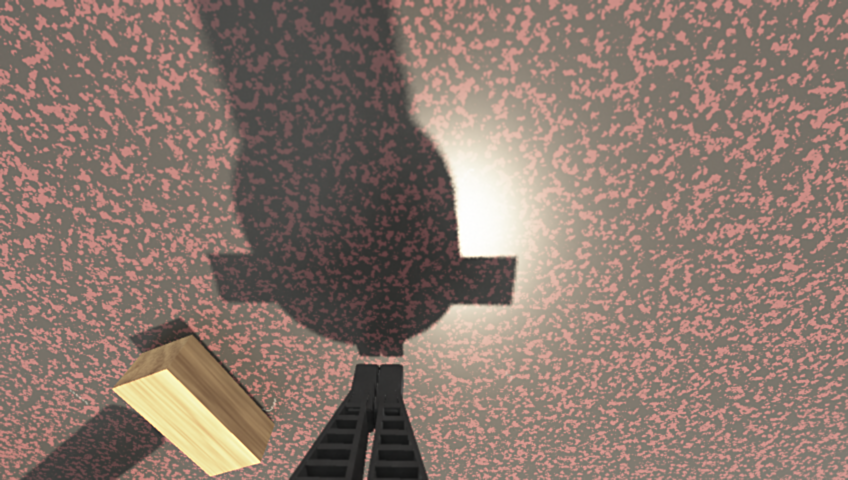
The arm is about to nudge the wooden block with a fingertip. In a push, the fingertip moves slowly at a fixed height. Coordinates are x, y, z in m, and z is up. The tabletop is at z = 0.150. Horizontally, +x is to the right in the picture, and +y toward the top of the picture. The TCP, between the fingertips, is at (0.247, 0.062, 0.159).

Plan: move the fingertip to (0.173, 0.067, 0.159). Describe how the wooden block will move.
It slides, and turns counterclockwise by about 30° (seen from above).

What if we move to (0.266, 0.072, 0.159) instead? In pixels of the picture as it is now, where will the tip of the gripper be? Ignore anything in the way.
(434, 354)

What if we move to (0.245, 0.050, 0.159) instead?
(375, 398)
